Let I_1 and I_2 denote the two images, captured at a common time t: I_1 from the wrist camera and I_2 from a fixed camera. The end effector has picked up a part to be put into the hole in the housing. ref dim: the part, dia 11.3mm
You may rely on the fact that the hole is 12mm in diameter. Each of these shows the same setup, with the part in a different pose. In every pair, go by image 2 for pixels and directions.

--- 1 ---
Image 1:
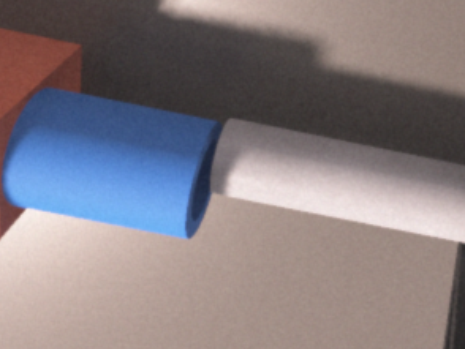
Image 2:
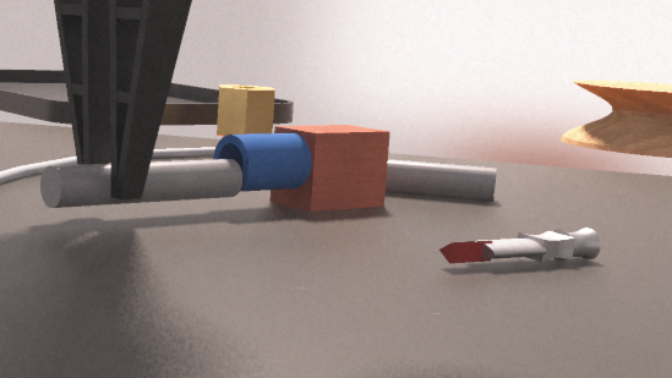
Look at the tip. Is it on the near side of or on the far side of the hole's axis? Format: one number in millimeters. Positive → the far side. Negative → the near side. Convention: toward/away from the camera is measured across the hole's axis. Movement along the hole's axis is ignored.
-1.2
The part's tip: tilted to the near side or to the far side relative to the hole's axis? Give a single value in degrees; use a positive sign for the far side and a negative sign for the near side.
0
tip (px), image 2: (230, 178)
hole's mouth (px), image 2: (230, 163)
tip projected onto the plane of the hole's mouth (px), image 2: (233, 177)

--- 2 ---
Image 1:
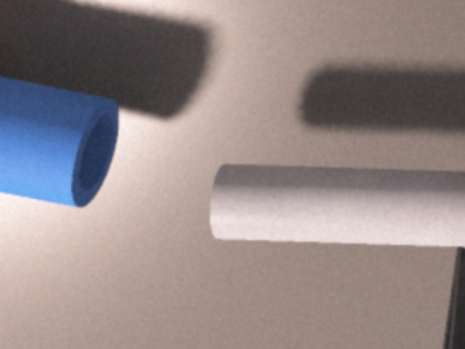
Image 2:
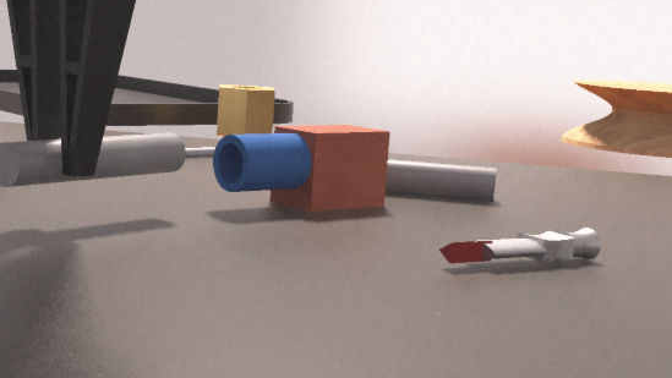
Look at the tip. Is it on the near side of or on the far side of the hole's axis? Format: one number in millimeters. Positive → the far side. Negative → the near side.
1.0
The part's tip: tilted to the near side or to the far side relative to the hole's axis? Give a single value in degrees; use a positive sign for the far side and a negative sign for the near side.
11
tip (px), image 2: (171, 152)
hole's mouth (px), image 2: (230, 163)
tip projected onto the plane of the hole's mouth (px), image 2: (228, 150)

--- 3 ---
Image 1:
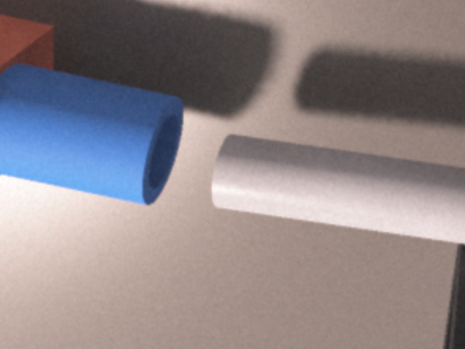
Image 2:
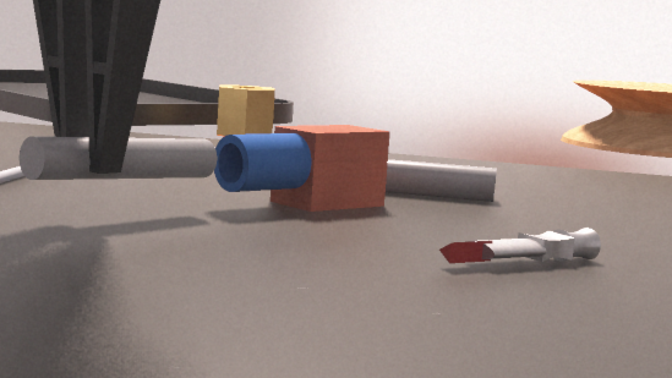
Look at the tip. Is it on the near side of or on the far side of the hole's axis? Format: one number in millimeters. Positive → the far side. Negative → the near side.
-0.3
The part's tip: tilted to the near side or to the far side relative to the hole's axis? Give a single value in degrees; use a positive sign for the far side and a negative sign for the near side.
6
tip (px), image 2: (203, 158)
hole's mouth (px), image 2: (230, 163)
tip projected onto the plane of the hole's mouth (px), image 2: (231, 157)
